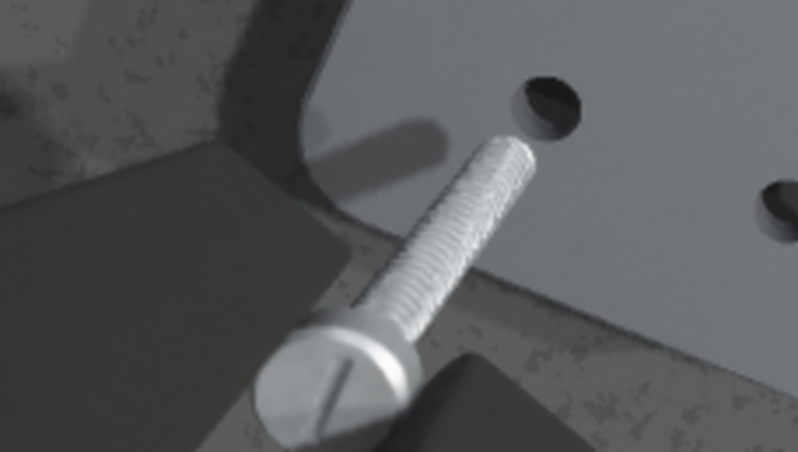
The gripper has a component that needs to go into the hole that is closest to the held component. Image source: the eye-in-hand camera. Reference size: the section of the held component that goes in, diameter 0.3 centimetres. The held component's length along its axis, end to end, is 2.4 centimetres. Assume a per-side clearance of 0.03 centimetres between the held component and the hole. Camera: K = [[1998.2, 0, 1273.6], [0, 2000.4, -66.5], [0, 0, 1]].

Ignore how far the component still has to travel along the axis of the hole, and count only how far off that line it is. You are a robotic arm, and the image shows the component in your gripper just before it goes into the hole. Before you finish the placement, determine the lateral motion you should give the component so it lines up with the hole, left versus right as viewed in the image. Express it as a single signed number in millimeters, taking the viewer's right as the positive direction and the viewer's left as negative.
-0.6 mm
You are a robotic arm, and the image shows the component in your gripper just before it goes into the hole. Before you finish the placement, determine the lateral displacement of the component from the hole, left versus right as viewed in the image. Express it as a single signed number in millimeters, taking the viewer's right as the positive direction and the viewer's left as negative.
+0.6 mm
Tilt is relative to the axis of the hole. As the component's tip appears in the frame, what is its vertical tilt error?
Tip tilted up
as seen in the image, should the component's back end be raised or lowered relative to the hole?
it should be raised.
